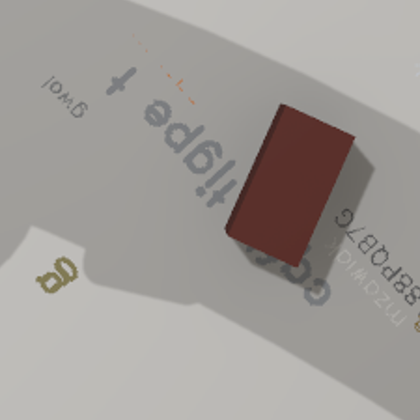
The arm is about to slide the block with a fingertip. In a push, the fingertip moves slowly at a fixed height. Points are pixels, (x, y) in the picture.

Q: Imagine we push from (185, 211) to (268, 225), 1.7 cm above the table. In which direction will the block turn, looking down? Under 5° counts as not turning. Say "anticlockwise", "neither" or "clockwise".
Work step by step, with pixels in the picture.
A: In the picture, it goes mostly right.
The center of mass is at (288, 183).
The push's line passes below the center of mass.
Pushing right, below the center of mass, turns it counterclockwise.
Answer: anticlockwise
